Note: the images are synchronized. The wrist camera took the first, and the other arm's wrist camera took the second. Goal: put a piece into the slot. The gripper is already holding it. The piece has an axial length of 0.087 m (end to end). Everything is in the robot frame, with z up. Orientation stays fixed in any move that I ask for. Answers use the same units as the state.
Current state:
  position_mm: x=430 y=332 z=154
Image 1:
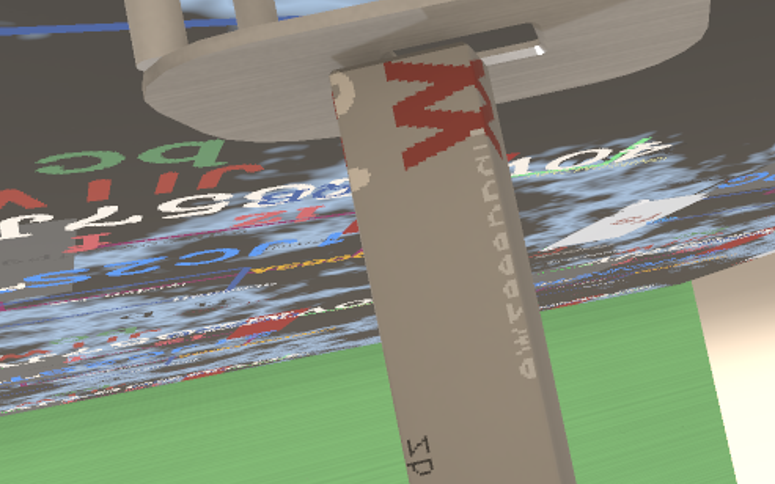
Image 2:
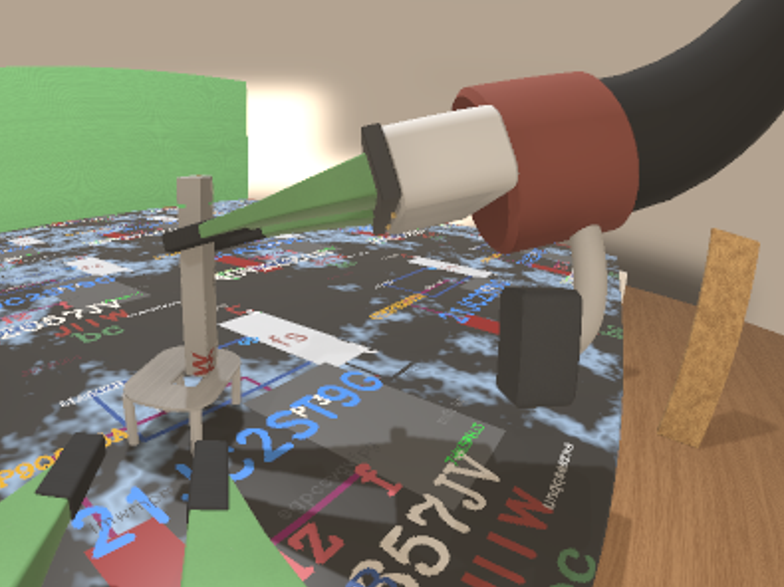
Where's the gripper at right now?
x=430 y=332 z=154
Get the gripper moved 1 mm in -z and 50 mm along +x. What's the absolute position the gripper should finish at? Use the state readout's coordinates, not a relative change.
x=480 y=332 z=153
